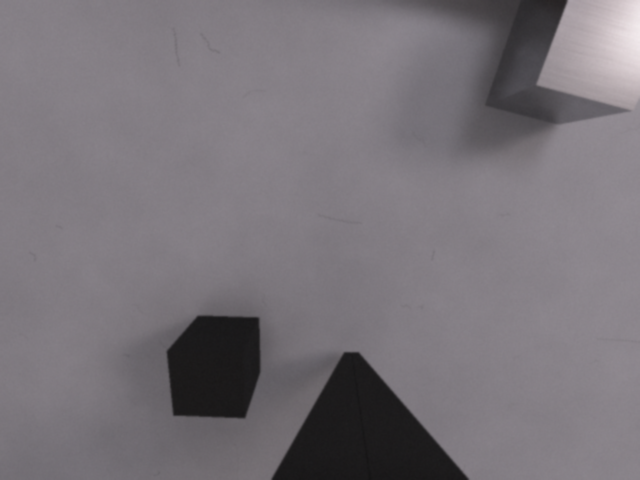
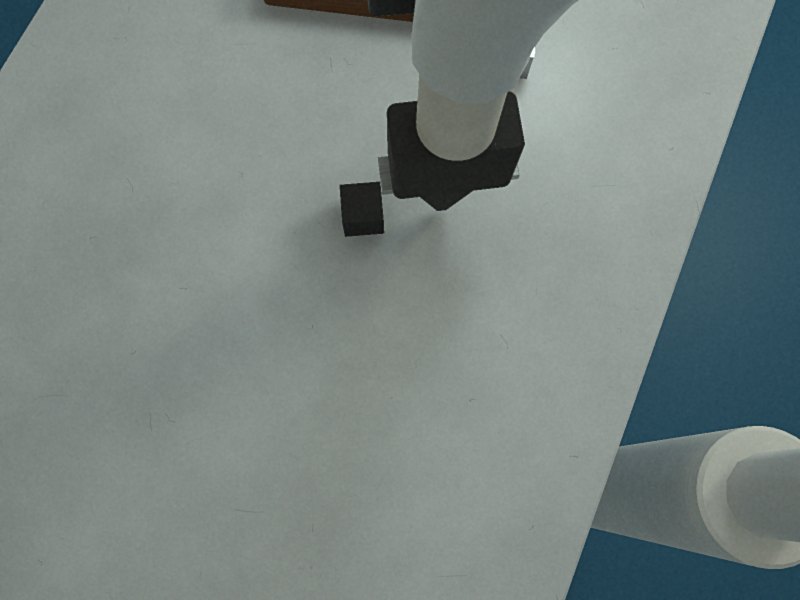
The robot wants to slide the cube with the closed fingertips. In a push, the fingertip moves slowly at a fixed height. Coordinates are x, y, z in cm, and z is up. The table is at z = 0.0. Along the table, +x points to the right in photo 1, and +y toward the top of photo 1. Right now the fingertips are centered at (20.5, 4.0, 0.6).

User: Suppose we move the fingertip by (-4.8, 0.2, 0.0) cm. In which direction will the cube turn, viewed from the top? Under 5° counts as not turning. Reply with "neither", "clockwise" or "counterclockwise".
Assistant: neither

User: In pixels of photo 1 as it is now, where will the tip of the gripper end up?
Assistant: (245, 350)
